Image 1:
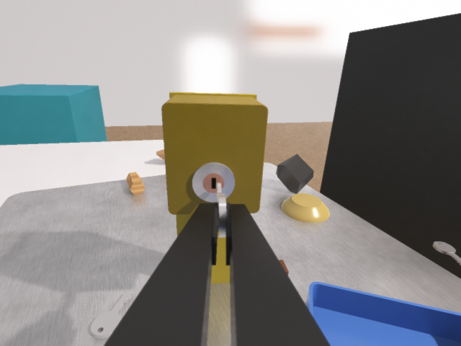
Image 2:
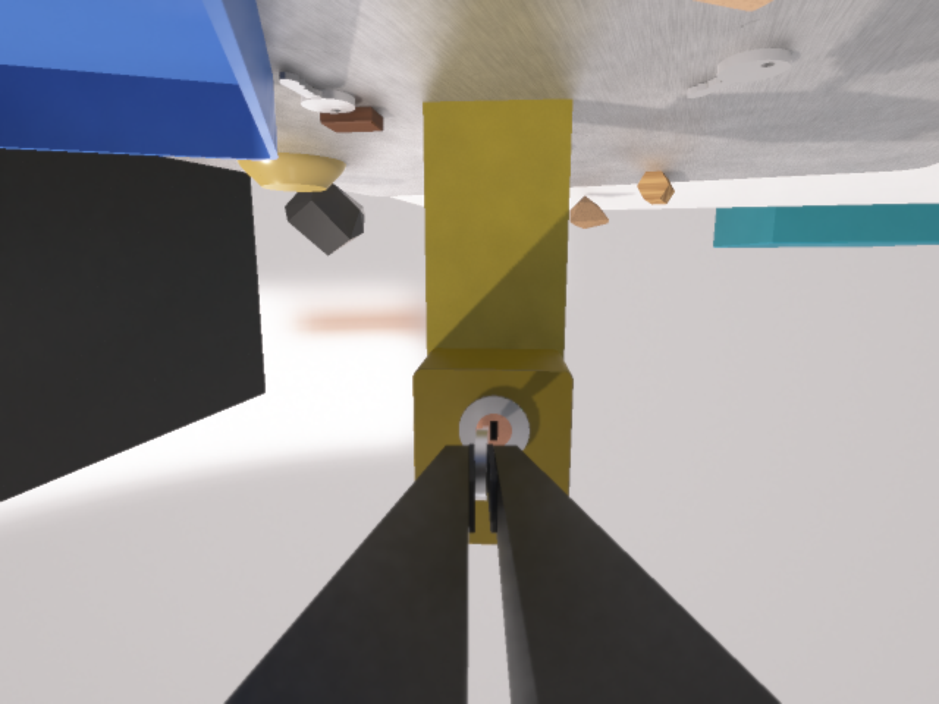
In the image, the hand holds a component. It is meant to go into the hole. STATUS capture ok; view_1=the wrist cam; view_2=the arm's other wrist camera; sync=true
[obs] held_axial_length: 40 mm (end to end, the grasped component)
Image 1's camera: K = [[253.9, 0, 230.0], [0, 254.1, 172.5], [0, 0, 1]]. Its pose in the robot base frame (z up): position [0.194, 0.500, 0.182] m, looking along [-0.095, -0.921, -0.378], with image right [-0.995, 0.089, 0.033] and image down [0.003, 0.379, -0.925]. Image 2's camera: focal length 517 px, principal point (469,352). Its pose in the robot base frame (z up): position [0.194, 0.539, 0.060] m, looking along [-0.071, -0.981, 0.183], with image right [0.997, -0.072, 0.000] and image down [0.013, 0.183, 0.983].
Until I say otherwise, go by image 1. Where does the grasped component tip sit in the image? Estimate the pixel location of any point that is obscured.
(218,185)

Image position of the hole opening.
(213,183)

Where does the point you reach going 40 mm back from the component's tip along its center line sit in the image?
(222,227)

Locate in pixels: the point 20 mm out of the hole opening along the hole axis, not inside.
(214,199)

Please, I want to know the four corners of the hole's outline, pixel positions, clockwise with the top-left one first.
(211,177), (216,177), (215,188), (211,188)

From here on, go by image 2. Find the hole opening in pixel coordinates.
(494,430)

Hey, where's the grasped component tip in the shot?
(486,432)

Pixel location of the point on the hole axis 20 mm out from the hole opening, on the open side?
(492,451)

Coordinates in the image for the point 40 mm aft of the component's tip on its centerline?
(480,476)

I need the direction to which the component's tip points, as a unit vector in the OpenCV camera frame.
[0.07, -0.14, 0.99]

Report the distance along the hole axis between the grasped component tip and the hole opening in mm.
2 mm

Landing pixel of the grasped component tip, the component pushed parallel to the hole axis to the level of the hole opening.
(486,430)

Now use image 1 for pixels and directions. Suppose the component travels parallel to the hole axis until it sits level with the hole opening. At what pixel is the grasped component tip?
(218,183)

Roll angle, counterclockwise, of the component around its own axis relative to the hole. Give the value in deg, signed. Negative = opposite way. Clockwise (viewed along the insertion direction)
0

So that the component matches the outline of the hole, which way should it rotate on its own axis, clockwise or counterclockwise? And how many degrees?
0°

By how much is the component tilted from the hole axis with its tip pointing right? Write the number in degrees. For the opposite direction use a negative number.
0

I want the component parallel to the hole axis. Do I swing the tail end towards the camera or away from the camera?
Towards

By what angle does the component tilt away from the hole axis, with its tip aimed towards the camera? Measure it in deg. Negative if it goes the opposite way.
2

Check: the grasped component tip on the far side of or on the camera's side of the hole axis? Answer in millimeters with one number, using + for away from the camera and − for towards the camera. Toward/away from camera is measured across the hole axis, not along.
0

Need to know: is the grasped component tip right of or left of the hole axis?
Right

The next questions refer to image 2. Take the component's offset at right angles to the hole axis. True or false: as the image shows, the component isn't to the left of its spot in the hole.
False

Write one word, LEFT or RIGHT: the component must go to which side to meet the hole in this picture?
RIGHT
